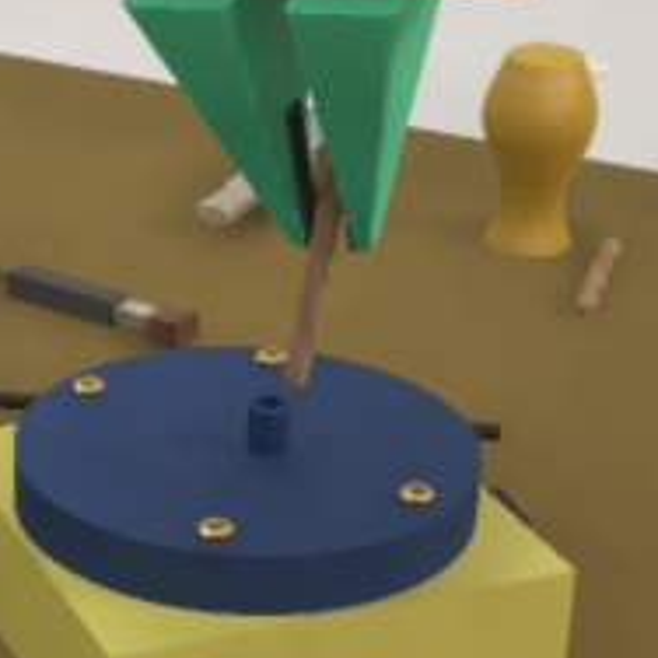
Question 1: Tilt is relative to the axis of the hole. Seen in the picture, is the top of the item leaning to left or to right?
right
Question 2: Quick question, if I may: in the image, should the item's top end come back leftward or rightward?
It should come back 7° leftward.
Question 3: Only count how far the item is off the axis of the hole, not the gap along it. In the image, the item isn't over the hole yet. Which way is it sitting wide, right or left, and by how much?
Right, 4.5 mm
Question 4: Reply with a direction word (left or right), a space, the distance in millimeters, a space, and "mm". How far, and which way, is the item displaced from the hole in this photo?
right 4.5 mm
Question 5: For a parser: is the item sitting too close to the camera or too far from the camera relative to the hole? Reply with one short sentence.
It is too close to the camera.
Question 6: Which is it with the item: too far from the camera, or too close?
Too close to the camera, 10.4 mm.
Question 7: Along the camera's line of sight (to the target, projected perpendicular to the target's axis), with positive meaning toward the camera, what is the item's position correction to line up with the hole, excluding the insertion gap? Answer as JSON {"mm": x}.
{"mm": -10.4}
